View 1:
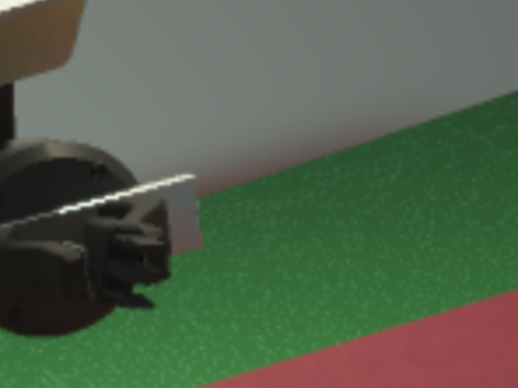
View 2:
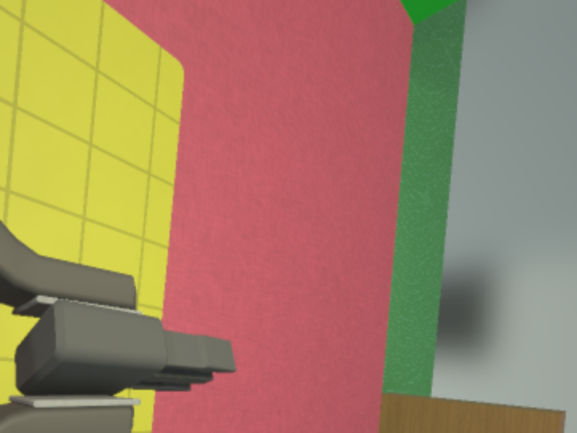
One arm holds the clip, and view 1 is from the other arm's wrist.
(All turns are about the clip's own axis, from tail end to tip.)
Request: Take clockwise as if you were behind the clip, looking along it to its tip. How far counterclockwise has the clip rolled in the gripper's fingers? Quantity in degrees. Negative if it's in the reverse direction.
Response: 18
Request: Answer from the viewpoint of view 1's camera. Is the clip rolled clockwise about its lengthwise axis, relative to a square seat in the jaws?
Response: Yes
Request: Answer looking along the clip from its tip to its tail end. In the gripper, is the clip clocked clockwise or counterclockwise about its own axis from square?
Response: Clockwise
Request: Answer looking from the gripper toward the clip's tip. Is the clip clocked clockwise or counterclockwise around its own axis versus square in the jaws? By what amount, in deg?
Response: Counterclockwise, 18 degrees
